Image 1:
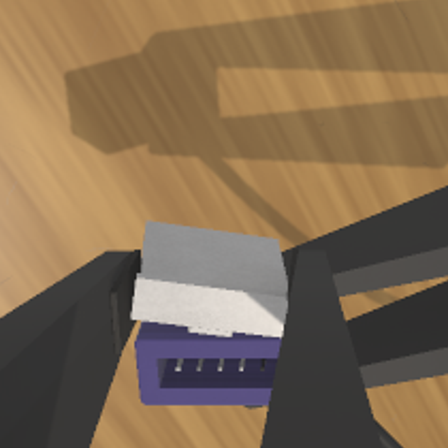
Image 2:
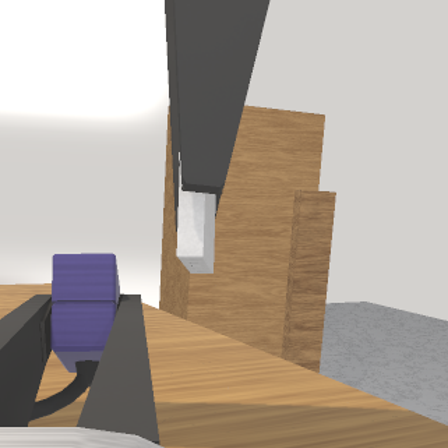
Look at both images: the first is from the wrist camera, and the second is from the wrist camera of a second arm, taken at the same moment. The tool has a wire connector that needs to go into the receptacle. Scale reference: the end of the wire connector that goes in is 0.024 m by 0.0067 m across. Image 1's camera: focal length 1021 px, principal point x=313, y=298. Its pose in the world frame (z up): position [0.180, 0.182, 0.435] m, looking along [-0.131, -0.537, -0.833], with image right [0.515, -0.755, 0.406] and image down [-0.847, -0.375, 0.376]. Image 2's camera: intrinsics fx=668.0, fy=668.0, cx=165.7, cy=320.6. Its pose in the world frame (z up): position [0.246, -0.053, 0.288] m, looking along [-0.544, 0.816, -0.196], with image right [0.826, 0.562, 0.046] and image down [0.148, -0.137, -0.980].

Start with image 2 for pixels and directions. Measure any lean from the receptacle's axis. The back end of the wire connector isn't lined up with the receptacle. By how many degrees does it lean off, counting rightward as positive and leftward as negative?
+3°
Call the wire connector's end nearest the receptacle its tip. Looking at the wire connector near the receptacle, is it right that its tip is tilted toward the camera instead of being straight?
No
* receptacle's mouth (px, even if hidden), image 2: x=89, y=273
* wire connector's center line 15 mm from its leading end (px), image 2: x=197, y=211
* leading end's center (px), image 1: x=209, y=246
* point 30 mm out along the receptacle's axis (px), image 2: x=90, y=169
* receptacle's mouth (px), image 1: x=219, y=373
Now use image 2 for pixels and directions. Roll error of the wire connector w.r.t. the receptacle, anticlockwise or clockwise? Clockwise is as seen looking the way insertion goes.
clockwise
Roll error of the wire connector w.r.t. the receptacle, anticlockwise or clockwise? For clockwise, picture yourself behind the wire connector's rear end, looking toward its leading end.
clockwise
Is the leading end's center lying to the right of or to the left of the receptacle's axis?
right
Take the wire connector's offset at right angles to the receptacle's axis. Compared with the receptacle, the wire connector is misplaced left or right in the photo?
Right
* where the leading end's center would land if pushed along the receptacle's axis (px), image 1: x=211, y=242
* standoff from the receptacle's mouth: 1.8 mm
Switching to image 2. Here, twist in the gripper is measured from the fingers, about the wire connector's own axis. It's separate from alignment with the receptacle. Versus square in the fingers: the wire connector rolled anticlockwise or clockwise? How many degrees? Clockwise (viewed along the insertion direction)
clockwise, 12°
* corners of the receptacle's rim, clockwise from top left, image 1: x=156, y=358, x=280, y=358, x=281, y=388, x=159, y=388
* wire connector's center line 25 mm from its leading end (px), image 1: x=213, y=303
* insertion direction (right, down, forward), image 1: [0.02, -0.47, 0.88]
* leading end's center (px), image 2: x=196, y=266
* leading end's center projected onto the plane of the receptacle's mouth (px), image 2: x=196, y=272
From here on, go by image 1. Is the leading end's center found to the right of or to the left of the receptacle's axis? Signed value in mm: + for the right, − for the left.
-6.8
